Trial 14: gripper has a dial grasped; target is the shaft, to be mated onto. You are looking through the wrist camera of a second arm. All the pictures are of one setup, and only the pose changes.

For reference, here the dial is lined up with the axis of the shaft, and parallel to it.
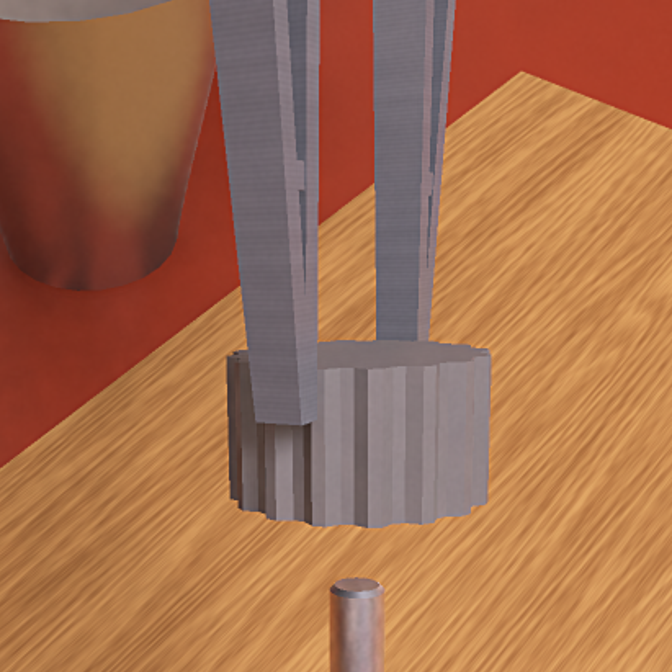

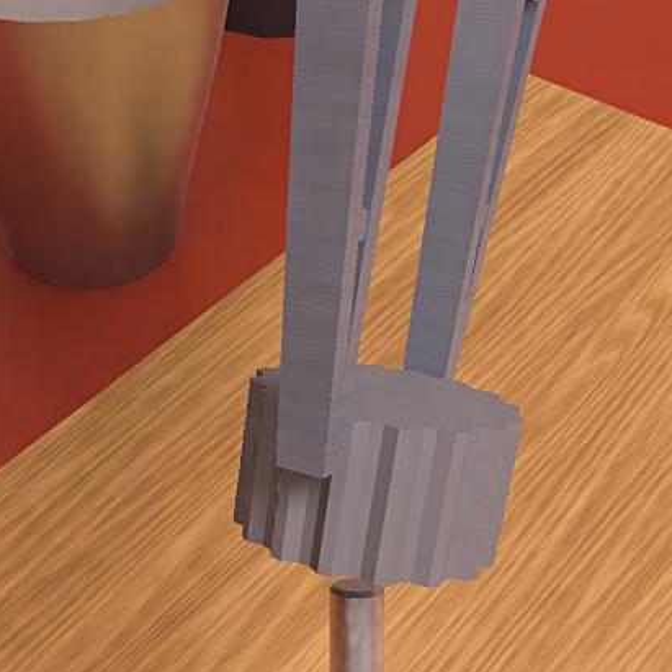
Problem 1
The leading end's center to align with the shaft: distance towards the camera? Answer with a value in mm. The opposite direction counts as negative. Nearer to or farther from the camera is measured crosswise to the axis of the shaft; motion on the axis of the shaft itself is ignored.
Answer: -3.9

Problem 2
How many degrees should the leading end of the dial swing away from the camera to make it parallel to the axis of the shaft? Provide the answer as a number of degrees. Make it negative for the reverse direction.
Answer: -5

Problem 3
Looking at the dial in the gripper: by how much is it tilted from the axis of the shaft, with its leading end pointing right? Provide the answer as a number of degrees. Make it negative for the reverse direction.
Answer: -8

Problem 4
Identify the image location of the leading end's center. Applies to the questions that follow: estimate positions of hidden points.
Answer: (362, 533)

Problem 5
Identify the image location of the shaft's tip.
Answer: (357, 584)

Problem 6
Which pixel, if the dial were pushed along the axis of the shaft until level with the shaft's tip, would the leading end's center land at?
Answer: (362, 594)

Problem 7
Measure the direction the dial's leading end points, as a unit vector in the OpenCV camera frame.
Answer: [-0.10, 0.95, 0.31]

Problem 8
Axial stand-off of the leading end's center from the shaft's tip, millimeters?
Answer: 8.0 mm

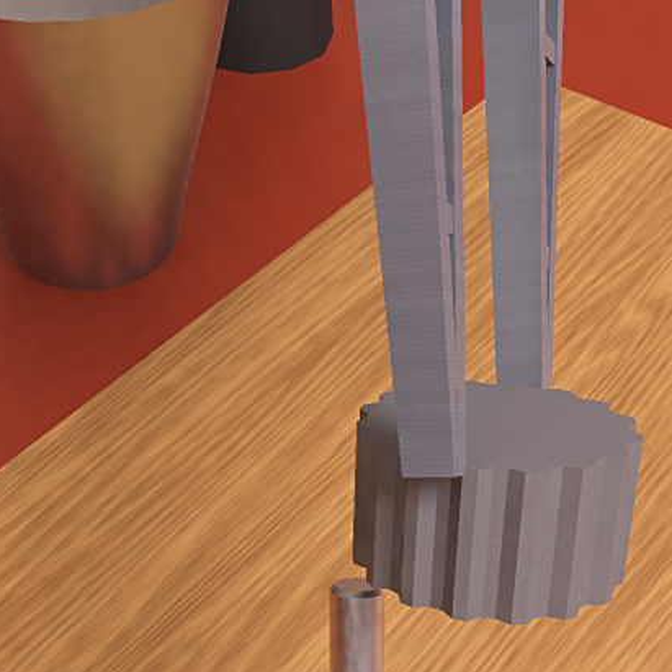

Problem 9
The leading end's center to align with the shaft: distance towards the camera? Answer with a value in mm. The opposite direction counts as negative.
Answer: -2.7

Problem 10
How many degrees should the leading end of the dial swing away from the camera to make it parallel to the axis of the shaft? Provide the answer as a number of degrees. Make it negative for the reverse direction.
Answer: -9

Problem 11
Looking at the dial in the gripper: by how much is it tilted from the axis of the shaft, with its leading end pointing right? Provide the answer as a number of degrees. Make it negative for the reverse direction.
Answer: -2

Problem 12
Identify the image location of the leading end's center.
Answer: (484, 559)

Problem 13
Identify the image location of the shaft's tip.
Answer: (357, 584)

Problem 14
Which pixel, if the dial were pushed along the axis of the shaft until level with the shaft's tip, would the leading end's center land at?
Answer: (483, 595)

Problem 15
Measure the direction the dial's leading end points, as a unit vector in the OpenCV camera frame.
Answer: [0.02, 0.93, 0.37]

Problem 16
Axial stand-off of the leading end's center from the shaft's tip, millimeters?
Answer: 4.7 mm

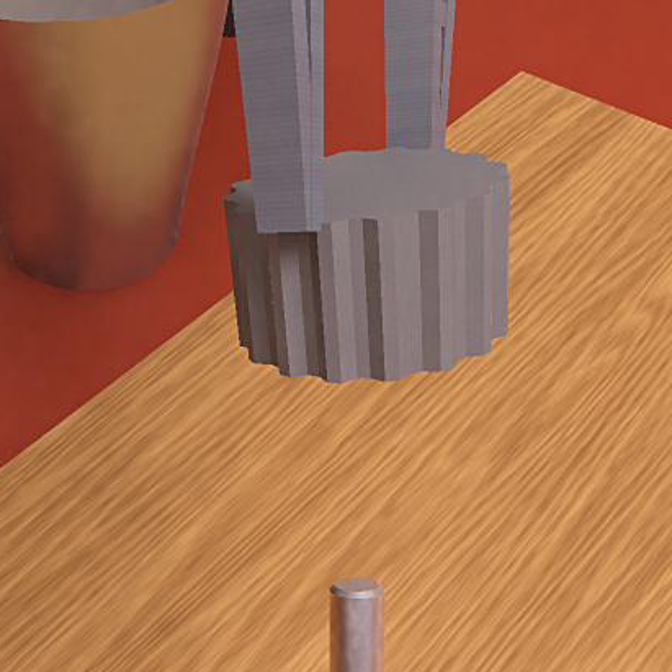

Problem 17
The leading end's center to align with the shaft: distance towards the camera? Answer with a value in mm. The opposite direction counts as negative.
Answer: -0.8

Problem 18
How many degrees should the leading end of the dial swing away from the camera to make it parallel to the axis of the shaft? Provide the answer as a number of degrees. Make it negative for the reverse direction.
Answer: -16

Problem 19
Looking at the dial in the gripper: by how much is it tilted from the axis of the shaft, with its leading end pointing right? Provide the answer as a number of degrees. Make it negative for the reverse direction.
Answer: 3

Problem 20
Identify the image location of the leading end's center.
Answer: (371, 328)

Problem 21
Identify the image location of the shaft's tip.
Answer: (357, 584)

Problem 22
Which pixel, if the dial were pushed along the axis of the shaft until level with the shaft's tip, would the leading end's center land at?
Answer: (370, 586)

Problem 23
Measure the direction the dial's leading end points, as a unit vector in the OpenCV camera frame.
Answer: [0.12, 0.88, 0.47]

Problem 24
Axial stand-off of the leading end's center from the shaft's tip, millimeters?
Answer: 33.2 mm

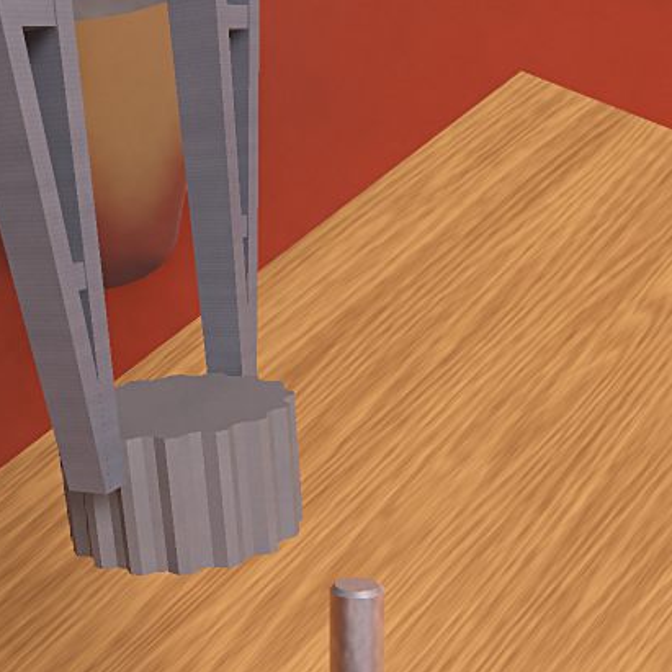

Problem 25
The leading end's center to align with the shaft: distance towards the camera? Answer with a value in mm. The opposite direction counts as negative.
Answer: 11.0

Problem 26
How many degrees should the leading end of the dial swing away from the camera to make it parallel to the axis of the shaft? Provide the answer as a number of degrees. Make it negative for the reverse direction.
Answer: -6

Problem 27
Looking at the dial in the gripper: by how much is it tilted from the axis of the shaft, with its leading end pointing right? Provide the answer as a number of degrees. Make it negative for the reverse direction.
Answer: 3

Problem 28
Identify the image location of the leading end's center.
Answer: (186, 527)

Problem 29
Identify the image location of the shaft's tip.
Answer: (357, 584)

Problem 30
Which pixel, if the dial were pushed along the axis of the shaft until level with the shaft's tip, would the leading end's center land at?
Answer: (188, 561)

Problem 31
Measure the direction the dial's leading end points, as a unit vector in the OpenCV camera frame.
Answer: [0.09, 0.94, 0.32]

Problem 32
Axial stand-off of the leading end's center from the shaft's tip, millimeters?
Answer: 5.0 mm

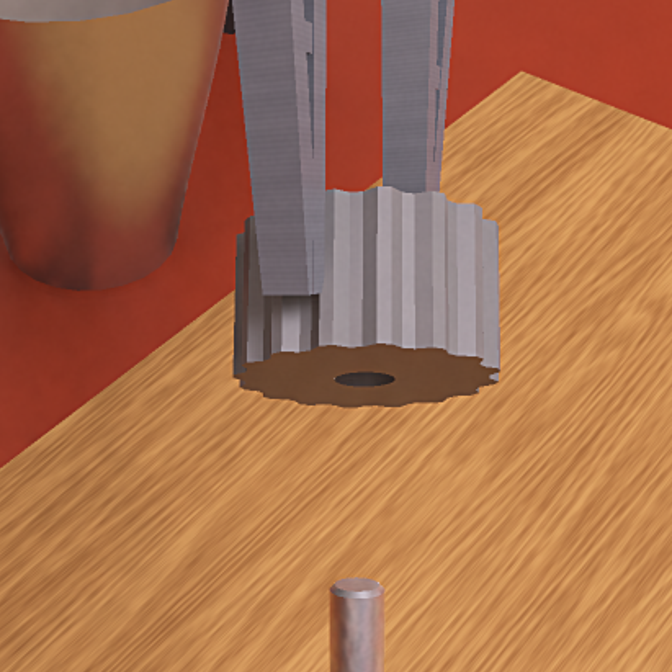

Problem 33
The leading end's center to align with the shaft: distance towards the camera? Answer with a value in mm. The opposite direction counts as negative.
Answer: -1.4

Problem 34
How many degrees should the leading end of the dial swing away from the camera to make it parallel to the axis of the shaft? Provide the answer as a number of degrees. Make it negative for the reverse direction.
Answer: 22

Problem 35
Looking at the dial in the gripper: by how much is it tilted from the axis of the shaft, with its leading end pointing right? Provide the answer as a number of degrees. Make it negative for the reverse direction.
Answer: 0

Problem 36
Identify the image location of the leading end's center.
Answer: (364, 379)

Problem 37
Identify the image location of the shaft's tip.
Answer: (357, 584)

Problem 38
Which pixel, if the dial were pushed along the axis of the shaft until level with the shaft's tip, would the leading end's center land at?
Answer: (364, 588)

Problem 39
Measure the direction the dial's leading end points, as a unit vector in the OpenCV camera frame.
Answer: [-0.03, 0.99, -0.16]

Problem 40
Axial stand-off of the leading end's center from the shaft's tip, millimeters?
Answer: 27.0 mm

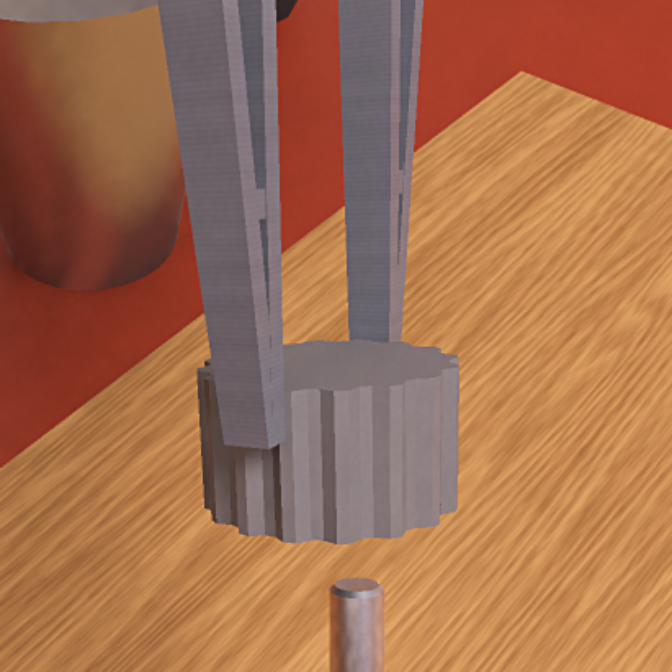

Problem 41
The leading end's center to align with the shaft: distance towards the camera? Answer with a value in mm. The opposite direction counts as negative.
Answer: 1.3

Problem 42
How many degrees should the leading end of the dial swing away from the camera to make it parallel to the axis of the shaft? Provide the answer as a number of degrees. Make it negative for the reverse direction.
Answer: -4

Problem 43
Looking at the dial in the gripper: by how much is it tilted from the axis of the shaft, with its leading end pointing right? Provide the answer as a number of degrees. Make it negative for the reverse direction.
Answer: 1

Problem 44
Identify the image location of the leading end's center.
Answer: (329, 500)

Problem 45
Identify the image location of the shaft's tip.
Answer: (357, 584)

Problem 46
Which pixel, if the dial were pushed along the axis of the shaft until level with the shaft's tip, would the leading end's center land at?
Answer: (330, 581)

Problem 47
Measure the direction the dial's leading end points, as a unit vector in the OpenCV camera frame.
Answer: [0.06, 0.96, 0.28]

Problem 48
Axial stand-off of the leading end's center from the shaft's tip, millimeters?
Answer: 10.9 mm

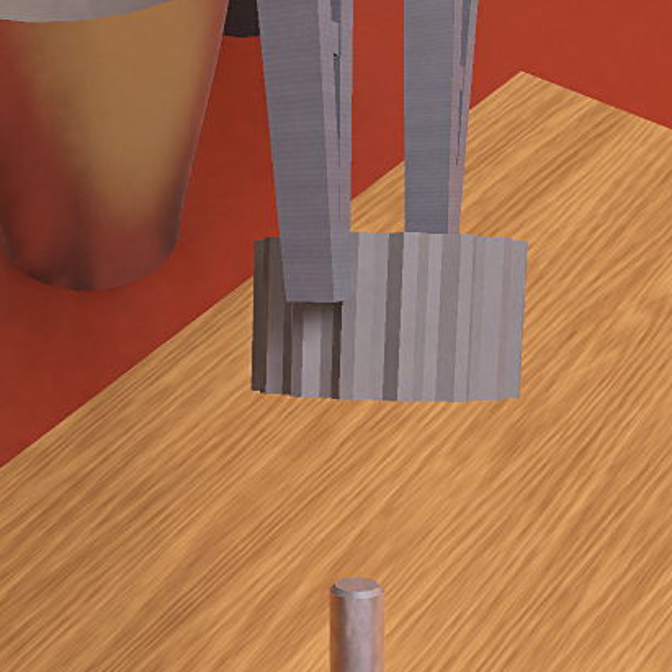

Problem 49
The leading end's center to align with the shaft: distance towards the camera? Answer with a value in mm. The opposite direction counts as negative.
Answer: -1.4

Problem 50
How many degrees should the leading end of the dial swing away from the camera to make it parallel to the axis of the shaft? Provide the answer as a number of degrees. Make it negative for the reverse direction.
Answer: 5

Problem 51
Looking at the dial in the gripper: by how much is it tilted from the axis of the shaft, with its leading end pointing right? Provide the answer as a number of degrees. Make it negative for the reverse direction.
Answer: -2

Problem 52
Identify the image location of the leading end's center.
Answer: (382, 392)

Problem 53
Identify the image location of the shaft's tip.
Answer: (357, 584)

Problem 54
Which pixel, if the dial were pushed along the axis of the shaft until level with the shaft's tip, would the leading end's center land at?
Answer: (381, 588)

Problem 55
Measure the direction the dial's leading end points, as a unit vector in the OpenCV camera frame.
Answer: [-0.02, 0.99, 0.13]

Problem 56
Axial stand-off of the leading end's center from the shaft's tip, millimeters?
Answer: 25.4 mm
